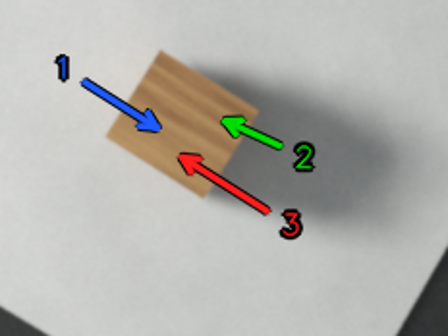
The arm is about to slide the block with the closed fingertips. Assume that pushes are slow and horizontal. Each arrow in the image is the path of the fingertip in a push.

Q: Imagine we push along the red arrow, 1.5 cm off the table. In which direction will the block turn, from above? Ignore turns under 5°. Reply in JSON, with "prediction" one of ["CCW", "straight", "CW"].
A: {"prediction": "CW"}
